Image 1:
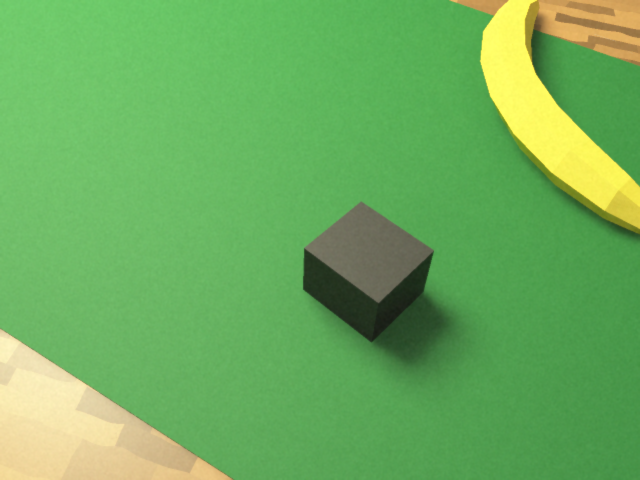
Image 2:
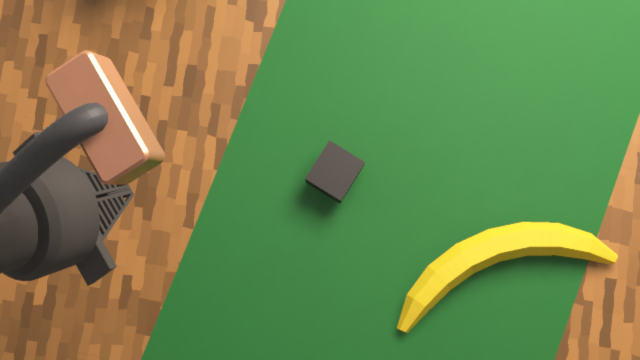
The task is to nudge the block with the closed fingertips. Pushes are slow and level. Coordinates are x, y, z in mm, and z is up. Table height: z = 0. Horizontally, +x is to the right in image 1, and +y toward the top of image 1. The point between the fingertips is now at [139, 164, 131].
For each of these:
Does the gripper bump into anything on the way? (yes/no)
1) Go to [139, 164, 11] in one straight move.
no
